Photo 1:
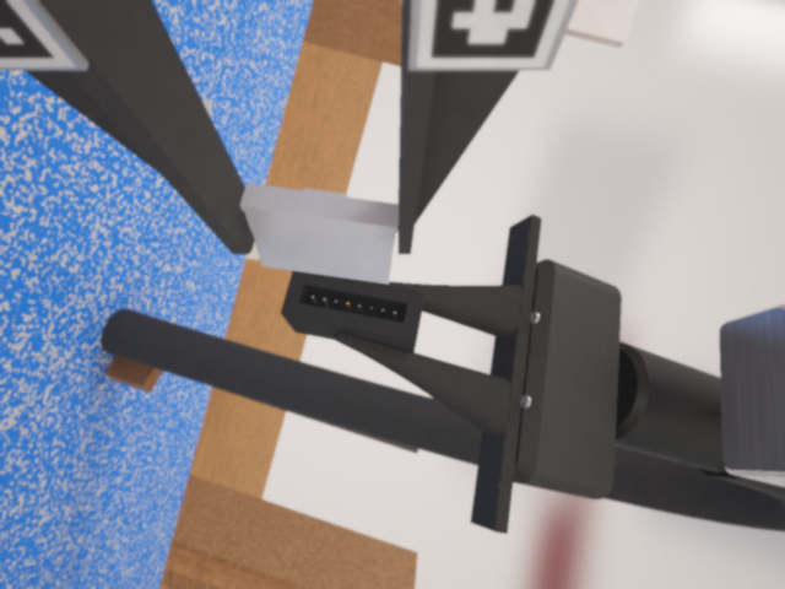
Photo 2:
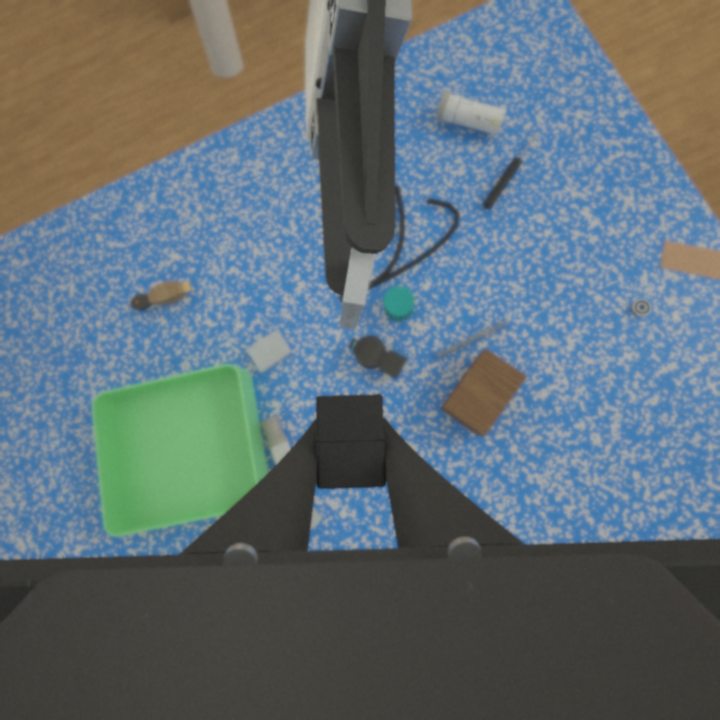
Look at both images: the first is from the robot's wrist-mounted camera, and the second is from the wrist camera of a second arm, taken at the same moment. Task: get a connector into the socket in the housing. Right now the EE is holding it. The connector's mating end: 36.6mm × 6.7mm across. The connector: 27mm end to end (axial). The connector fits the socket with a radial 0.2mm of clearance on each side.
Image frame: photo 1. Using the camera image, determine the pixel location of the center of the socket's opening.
(353, 303)

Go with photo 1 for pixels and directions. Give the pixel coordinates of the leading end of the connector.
(327, 266)

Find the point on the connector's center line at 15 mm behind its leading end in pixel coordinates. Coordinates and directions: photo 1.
(324, 235)

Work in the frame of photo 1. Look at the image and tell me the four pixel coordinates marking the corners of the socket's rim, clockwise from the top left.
(304, 284), (407, 303), (403, 323), (298, 303)

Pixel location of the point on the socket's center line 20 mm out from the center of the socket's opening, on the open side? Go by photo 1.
(348, 283)

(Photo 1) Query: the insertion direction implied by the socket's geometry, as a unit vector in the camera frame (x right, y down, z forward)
[0.00, 0.33, 0.95]

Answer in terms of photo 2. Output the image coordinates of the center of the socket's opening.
(349, 401)

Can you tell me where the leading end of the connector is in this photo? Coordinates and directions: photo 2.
(349, 317)

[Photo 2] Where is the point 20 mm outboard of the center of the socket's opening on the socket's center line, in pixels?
(348, 340)

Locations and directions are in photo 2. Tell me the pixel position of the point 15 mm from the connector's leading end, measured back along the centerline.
(356, 276)

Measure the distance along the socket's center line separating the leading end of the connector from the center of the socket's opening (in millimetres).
29.2

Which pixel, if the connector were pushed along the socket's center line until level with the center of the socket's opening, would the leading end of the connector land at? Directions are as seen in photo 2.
(352, 402)

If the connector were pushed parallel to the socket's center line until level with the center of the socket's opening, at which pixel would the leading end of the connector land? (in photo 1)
(338, 298)

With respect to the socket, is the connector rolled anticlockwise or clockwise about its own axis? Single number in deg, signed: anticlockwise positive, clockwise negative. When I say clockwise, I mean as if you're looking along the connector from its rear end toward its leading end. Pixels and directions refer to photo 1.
4

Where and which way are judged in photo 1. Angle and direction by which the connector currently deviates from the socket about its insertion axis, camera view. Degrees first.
4° counterclockwise

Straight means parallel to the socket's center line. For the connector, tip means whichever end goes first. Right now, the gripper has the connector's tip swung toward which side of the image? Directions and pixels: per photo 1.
Left

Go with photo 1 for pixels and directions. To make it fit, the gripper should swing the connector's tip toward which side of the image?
Right

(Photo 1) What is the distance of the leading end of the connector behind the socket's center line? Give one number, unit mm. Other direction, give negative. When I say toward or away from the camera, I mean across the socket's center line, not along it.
3.3

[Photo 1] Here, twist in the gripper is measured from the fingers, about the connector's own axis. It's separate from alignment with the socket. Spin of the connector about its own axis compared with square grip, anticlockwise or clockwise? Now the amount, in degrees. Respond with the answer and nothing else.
7° clockwise

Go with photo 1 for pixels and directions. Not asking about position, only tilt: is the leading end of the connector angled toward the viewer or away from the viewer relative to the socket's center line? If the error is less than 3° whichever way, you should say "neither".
Toward

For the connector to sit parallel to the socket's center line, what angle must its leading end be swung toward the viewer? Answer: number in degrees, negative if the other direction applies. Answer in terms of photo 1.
-9

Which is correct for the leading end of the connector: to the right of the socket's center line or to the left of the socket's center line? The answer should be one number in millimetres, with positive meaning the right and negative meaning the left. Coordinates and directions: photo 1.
-4.4

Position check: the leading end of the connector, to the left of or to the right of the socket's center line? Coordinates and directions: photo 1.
Left

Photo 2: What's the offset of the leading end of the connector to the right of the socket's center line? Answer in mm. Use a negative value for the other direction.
0.8

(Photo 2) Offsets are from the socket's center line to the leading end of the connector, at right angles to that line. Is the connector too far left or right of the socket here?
right
